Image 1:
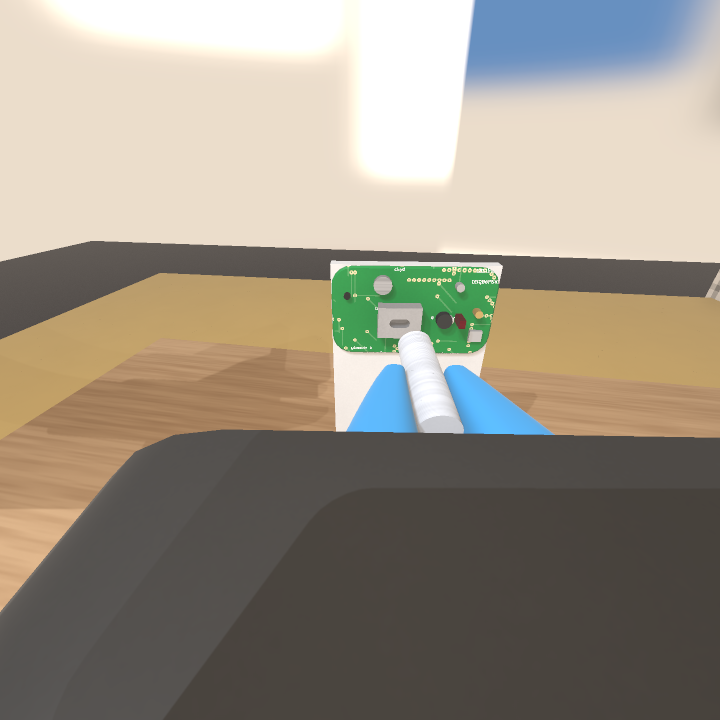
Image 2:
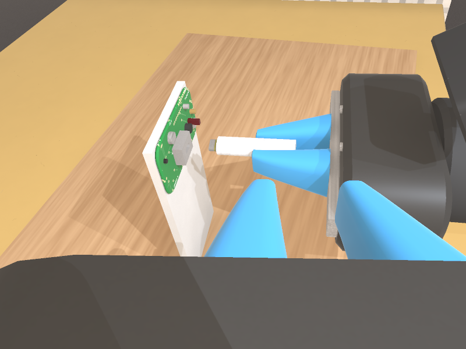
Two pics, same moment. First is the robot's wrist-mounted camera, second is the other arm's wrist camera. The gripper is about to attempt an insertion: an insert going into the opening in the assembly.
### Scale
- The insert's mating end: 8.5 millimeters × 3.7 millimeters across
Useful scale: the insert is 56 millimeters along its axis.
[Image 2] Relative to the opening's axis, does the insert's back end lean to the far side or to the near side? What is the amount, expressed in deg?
0°
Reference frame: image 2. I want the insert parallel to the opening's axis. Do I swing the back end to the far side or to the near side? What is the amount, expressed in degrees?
0°
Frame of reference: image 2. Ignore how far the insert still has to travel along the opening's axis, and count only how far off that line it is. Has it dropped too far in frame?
No
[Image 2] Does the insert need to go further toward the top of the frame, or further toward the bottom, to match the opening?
Further toward the bottom
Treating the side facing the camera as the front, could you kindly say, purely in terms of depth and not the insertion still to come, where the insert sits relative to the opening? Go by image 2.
Behind it
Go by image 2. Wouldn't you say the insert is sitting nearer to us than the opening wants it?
No
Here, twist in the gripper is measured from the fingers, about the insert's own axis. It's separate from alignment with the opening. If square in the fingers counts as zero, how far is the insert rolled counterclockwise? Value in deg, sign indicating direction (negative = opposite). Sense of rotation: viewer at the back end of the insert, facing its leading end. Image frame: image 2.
17
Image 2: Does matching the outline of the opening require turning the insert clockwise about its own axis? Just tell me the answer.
Yes
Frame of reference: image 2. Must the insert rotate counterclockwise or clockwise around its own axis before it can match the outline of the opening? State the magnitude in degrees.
Clockwise, 17°
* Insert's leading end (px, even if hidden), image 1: (412, 337)
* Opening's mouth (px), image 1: (399, 323)
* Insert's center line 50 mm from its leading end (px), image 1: (434, 417)
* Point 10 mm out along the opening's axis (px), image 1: (401, 333)
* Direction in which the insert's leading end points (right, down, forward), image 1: [0.01, -0.49, 0.87]
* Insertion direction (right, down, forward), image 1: [0.01, -0.49, 0.87]
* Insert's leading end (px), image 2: (209, 145)
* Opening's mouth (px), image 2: (187, 148)
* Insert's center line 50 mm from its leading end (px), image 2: (285, 148)
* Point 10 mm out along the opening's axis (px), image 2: (202, 148)
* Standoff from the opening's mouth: 14 mm
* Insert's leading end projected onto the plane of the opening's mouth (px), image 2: (189, 144)
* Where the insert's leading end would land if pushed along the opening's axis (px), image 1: (408, 323)
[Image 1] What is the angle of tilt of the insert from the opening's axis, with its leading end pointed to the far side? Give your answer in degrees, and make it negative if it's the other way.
0
